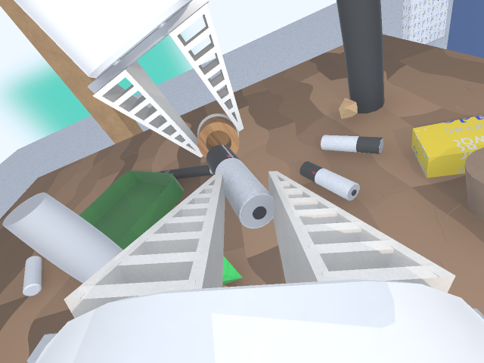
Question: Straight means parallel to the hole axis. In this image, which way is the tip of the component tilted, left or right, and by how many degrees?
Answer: Left, 14 degrees
